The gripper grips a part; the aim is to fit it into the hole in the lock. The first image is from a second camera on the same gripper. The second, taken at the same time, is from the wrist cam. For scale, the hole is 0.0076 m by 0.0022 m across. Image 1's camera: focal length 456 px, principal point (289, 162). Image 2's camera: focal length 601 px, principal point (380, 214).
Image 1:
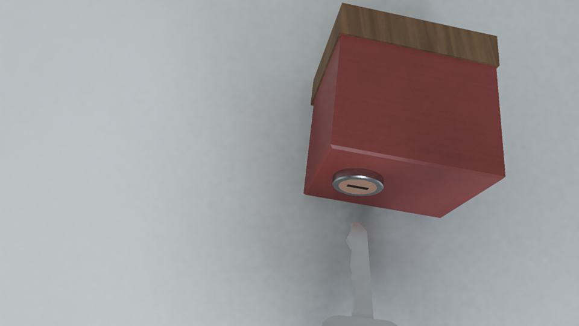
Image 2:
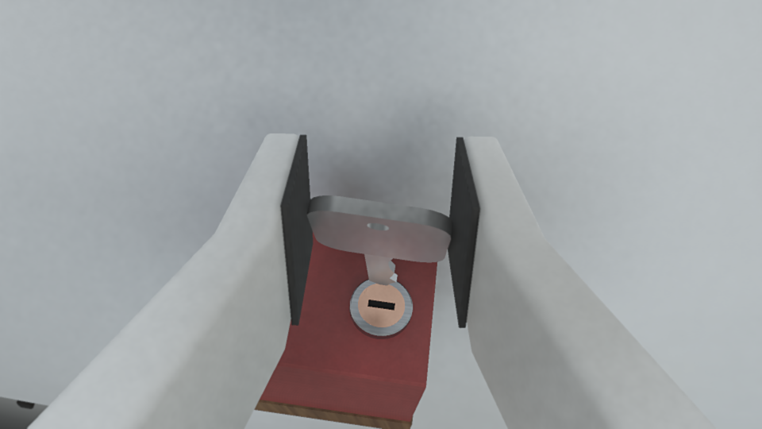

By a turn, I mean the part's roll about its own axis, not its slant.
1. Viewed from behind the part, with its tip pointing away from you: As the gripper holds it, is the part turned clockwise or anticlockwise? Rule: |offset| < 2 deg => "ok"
Clockwise

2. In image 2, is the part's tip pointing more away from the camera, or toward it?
Away

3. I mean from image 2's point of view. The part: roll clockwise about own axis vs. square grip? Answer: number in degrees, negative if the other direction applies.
8

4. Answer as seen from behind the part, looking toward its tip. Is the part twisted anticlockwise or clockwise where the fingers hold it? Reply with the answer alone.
Clockwise
